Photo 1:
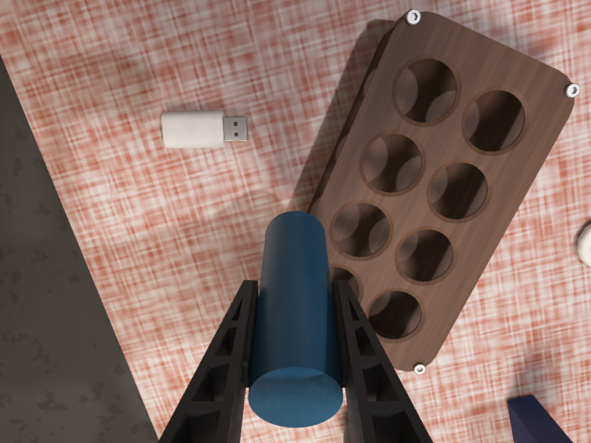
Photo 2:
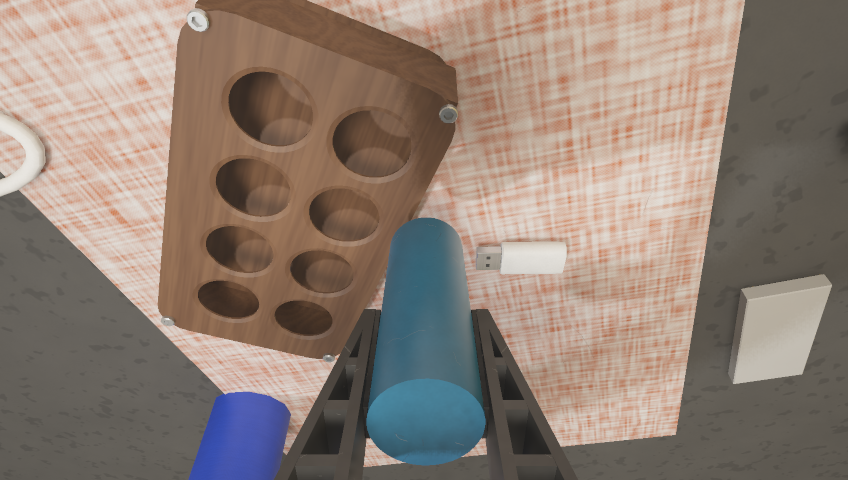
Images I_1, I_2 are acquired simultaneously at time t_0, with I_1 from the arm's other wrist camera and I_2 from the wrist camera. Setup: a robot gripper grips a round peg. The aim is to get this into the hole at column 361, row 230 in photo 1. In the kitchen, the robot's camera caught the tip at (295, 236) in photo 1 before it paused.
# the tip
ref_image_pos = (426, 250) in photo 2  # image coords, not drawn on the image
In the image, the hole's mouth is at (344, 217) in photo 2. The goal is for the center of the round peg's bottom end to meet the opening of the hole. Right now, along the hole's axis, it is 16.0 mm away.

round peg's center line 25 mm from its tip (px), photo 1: (295, 271)
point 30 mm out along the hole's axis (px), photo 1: (372, 250)
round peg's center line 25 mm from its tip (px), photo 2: (426, 286)
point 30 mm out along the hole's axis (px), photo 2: (333, 273)
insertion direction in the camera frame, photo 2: [0.01, -0.69, 0.73]
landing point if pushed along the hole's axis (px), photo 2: (426, 222)
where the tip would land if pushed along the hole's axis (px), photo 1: (295, 227)

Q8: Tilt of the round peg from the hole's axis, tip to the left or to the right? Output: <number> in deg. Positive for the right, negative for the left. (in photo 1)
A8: 5

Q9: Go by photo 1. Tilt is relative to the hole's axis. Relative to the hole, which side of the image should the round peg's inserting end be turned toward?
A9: Left

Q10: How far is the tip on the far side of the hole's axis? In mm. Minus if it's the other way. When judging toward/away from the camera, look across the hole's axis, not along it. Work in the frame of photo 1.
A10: -11

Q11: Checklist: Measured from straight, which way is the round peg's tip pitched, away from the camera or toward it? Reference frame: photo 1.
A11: The tip is pitched 16° toward the camera.

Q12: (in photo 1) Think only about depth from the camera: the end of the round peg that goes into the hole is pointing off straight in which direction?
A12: Toward the camera
